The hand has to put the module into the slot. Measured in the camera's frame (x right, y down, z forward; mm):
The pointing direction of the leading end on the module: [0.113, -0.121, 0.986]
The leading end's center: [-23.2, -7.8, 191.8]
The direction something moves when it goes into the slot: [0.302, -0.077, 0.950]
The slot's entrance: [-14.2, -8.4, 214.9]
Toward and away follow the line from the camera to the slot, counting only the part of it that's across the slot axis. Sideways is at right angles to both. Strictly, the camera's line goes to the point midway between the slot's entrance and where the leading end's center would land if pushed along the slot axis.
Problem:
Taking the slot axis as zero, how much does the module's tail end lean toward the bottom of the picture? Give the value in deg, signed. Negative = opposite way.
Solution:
4
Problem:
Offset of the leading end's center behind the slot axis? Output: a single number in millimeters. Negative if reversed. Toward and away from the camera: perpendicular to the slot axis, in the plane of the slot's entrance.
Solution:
1.5
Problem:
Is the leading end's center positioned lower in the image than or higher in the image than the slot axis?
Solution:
Higher
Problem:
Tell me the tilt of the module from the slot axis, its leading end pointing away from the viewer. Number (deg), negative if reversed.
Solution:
11
